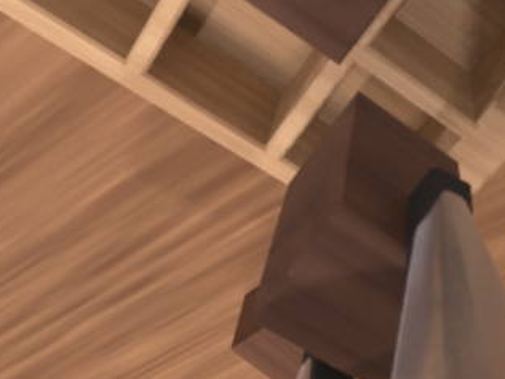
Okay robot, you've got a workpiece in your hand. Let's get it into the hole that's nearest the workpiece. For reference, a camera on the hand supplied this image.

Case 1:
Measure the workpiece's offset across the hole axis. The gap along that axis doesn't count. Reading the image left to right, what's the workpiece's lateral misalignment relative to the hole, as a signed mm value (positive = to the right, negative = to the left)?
+0.8 mm
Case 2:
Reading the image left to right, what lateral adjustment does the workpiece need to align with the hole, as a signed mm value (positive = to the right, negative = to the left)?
-0.8 mm
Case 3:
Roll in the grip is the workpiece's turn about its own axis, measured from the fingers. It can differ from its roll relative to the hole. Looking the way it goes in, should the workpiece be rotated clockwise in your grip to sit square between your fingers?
No
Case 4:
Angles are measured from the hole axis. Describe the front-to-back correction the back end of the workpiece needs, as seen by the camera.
Leaning away from the camera
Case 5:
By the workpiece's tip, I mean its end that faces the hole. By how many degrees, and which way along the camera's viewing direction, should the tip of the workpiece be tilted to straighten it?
7° toward the camera
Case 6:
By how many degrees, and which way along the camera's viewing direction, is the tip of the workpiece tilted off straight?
7° away from the camera
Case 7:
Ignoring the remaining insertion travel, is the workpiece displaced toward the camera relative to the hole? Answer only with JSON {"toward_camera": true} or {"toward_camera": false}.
{"toward_camera": true}
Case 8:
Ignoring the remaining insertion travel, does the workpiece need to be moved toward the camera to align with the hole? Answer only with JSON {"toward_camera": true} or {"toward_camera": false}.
{"toward_camera": false}
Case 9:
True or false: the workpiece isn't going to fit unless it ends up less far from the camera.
False
